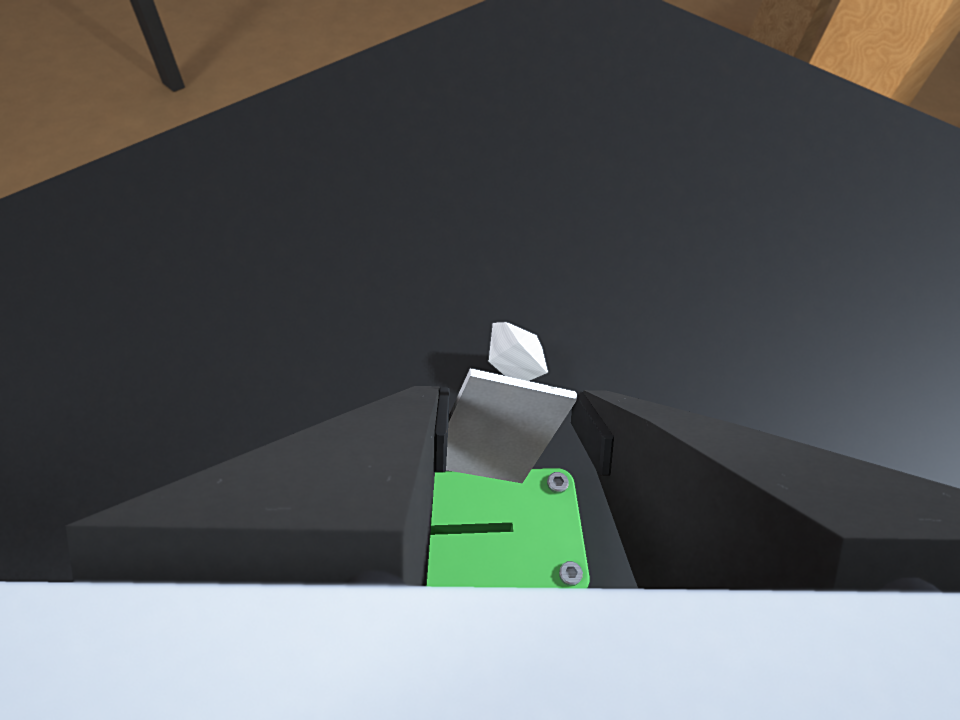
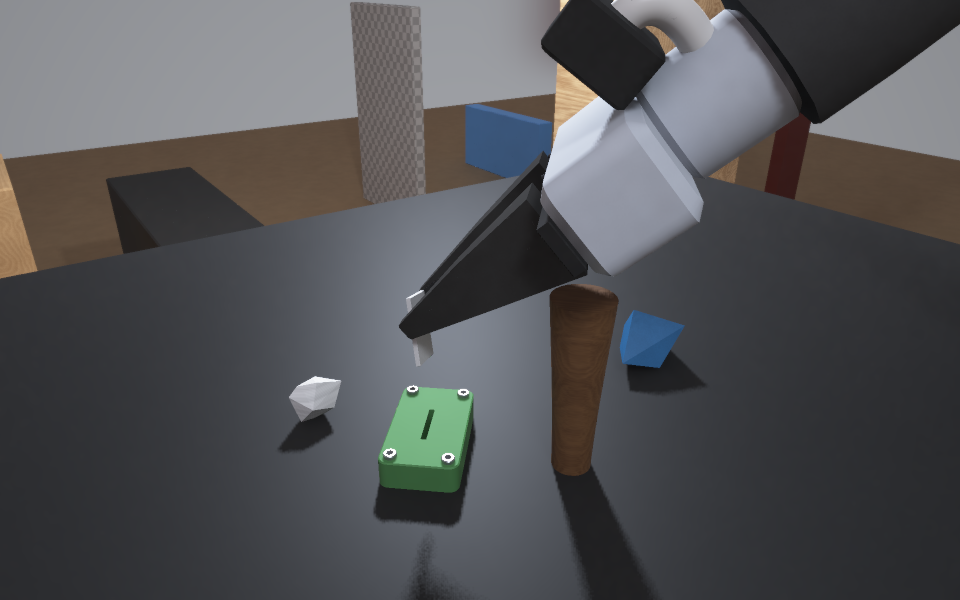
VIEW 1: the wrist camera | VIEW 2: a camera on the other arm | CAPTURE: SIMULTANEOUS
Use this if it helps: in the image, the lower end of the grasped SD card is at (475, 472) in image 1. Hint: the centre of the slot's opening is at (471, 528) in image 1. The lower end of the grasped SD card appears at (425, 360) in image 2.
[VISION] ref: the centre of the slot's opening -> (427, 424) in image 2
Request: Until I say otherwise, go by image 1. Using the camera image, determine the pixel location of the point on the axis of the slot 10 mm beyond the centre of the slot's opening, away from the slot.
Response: (472, 515)
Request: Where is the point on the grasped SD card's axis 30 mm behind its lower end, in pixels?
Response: (521, 389)
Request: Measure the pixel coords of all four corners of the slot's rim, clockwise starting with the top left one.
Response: (428, 525), (512, 522), (513, 531), (428, 534)
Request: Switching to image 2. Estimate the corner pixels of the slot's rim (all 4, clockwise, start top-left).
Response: (429, 409), (434, 409), (426, 439), (420, 439)
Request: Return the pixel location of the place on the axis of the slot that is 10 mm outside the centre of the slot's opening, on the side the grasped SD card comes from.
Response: (427, 407)
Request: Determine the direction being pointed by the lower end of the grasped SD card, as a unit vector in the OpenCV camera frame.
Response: [0.14, 0.98, 0.12]
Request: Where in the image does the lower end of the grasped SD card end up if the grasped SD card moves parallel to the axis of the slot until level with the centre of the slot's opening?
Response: (427, 424)
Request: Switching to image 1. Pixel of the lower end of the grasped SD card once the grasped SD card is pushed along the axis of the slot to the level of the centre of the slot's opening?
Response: (470, 527)
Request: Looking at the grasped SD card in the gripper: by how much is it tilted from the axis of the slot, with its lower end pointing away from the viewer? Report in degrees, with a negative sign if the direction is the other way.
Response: -13
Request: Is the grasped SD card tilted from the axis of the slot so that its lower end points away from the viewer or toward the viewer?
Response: toward
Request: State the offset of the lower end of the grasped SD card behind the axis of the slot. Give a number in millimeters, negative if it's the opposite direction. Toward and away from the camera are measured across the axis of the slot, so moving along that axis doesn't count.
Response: 0.2
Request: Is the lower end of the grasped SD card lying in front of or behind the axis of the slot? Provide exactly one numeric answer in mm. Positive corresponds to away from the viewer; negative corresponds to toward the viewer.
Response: 0.2
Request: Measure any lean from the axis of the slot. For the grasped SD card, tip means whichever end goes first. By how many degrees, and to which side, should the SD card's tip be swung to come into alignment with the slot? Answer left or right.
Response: 15 degrees, right
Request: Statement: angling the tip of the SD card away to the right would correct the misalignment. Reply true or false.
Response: true
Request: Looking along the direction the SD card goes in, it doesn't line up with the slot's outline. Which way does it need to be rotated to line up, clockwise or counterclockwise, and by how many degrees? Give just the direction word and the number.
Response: counterclockwise 3
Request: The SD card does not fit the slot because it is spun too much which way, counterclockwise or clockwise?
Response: clockwise
